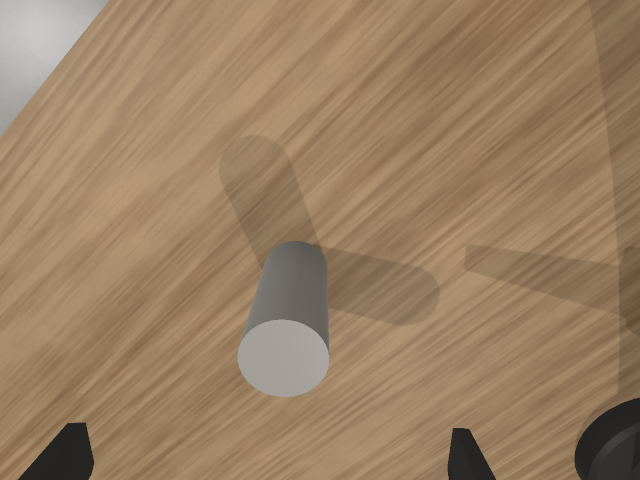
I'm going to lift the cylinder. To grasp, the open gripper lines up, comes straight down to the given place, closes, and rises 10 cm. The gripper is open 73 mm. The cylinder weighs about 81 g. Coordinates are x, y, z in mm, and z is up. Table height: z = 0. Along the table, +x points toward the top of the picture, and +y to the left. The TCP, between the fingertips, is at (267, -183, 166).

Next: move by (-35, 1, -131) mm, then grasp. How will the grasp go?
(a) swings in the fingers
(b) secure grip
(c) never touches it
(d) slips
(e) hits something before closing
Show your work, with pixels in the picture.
Open fingertips: (228, 296) and (373, 298)
Their height above the table: 35 mm
Way in: clear.
The fingers overlap it by 51 mm from their tips.
Width at the pads: 36 mm
Once gripped, the pads press on it head-on.
Weight: about 81 g
Center of mass: (290, 306), 1 mm horizontally from the middle of where it's gripped
The pads can hold that.
Answer: b

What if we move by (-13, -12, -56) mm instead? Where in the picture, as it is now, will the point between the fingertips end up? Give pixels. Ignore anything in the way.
(327, 343)

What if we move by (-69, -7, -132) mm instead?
(315, 354)

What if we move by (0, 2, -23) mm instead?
(270, 374)

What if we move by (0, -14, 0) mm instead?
(338, 446)

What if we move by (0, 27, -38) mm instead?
(188, 340)

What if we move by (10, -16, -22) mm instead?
(343, 341)
